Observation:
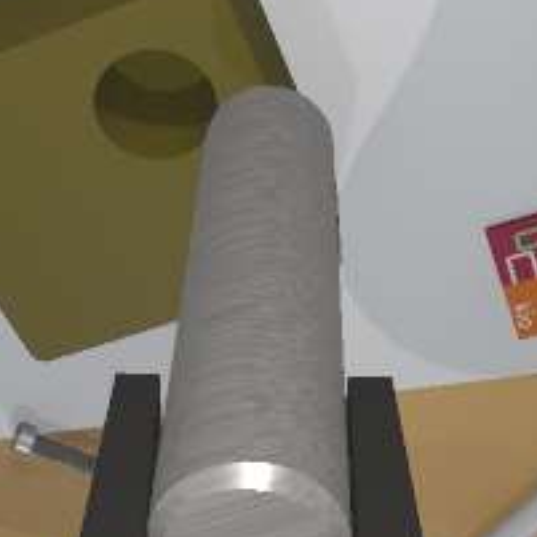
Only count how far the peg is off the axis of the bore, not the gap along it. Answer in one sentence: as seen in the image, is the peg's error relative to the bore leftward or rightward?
Its error is rightward.
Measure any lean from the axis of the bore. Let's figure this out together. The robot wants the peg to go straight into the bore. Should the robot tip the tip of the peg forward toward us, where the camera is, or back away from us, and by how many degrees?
Forward toward us, 8.7 degrees.
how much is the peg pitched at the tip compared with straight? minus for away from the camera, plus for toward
-8.7°
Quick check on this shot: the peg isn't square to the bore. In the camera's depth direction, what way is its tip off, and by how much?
Away from the camera, 8.7°
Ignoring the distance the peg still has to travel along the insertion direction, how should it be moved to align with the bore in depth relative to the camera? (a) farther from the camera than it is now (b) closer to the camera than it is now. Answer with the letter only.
a
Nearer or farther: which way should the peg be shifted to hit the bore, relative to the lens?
Farther
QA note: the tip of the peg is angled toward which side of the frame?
Right
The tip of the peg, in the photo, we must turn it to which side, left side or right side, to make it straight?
left
